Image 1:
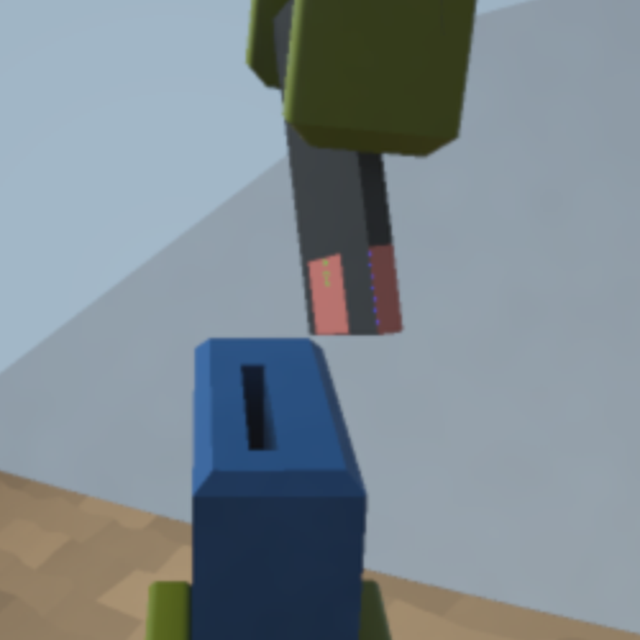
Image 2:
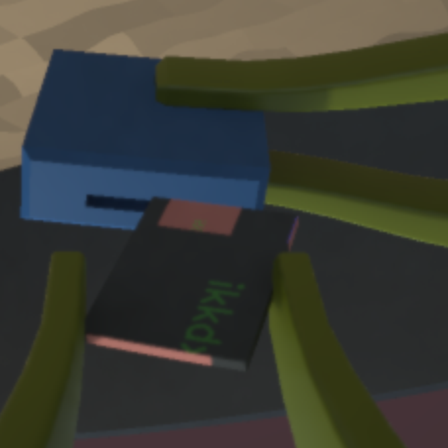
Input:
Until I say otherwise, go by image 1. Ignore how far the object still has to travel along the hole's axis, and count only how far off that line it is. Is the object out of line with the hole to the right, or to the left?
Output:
right
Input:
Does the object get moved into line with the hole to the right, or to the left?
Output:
left
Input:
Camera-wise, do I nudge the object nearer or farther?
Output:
farther
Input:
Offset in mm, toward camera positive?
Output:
9.9 mm
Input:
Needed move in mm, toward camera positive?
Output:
-9.9 mm
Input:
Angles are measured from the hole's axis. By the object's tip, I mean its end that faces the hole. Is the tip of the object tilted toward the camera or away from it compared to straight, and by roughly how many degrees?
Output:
Toward the camera, 16°
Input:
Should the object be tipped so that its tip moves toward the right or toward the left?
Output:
Its tip should move toward the left.
